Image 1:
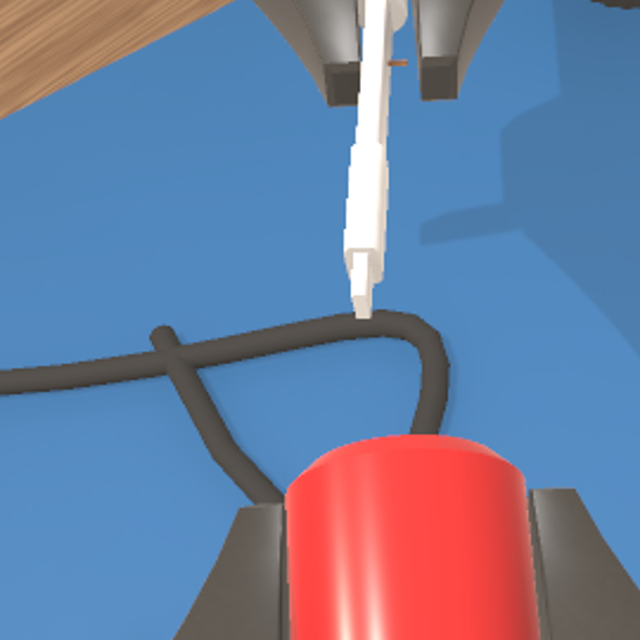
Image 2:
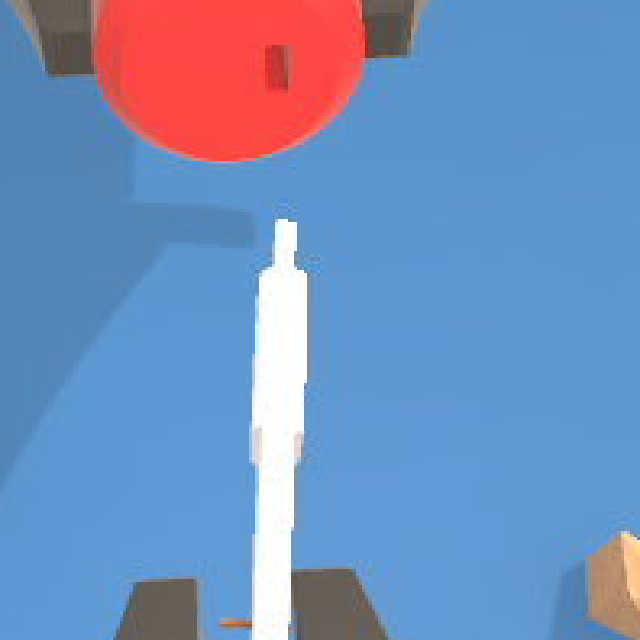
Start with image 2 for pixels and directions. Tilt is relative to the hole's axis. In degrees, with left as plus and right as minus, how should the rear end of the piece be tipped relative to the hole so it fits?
-6.0°
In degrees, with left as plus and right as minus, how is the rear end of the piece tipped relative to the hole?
+6.0°
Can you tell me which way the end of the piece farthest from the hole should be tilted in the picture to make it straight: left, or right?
Right
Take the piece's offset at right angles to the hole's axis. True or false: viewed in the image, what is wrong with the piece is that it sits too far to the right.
False
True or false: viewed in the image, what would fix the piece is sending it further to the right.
True
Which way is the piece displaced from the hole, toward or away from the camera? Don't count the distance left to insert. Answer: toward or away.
away
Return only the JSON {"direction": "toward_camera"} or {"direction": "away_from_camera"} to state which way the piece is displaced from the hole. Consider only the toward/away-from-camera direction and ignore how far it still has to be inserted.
{"direction": "away_from_camera"}
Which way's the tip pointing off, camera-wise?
Toward the camera.
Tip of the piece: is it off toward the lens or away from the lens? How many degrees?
Toward the lens, 5.7°
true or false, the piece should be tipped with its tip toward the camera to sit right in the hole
false
